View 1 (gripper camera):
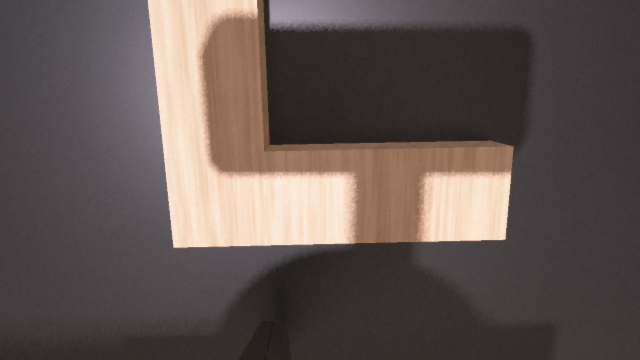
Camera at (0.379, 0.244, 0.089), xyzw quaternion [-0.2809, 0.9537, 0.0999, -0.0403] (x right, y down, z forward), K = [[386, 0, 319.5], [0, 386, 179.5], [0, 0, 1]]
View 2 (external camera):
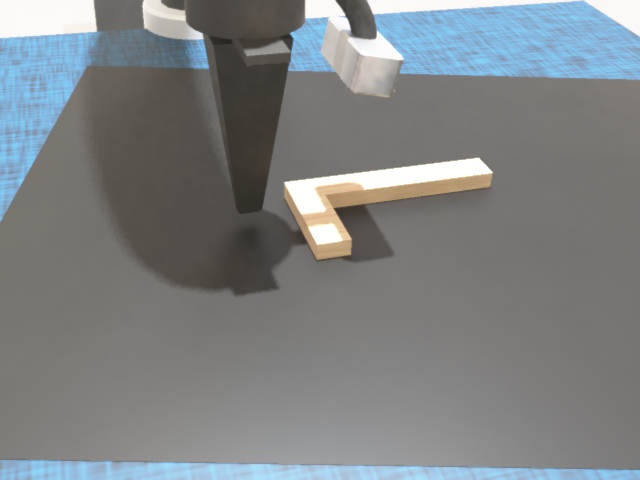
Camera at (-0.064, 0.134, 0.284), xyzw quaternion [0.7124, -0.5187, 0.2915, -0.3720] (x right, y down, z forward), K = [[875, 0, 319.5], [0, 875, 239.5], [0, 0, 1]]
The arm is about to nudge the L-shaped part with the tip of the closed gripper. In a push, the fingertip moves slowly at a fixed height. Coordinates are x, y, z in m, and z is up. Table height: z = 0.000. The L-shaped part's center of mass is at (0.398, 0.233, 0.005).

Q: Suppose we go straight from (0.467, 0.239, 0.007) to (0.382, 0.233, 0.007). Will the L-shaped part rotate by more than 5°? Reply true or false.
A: false
